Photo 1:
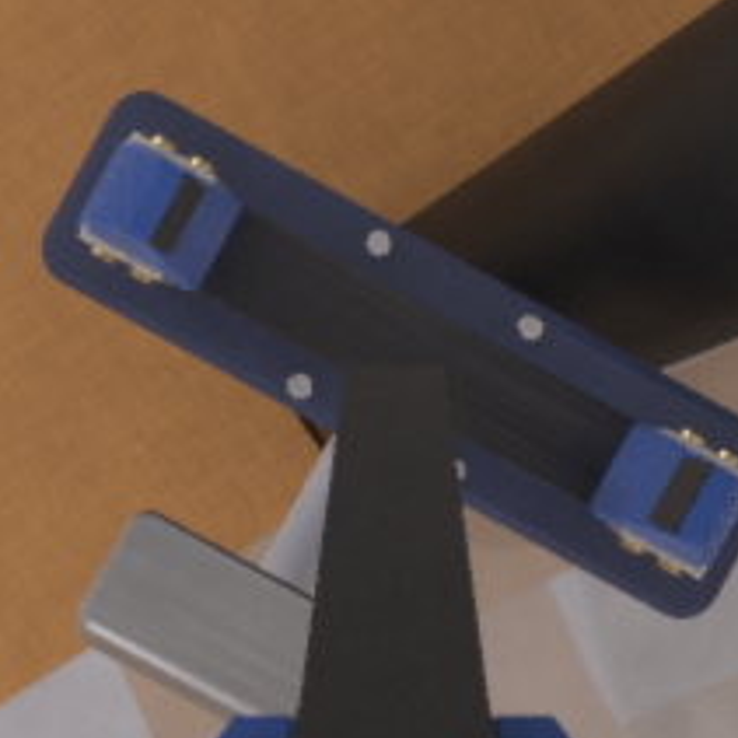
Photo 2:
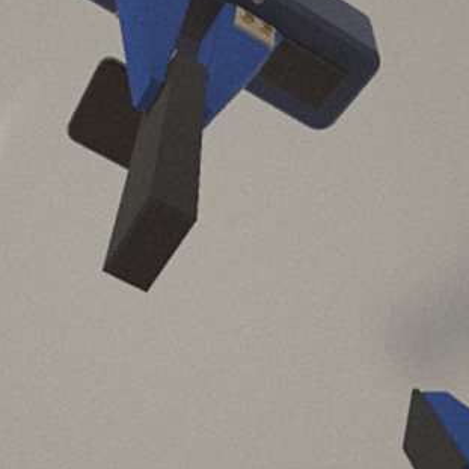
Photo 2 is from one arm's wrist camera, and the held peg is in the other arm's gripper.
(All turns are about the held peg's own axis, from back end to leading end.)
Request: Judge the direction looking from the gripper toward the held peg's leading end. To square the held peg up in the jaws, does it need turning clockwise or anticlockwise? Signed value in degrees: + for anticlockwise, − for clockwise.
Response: 0
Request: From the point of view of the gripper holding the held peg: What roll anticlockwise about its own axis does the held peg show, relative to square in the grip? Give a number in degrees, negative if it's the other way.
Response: 0
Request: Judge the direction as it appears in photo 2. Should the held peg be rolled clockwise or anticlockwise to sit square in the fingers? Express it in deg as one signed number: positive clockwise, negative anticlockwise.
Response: 0
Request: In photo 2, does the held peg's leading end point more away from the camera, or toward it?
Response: toward
